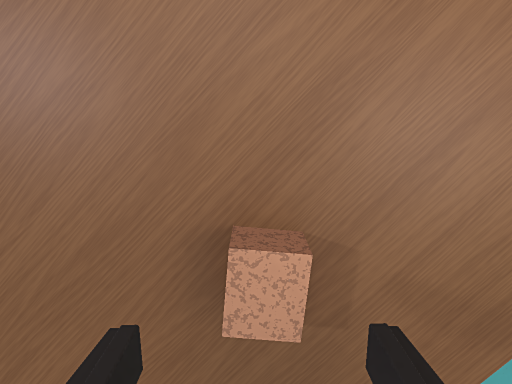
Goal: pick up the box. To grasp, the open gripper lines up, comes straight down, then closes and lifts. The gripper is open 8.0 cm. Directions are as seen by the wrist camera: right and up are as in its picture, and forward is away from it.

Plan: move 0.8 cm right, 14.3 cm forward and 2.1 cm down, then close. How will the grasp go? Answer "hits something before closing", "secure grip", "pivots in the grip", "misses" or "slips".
secure grip
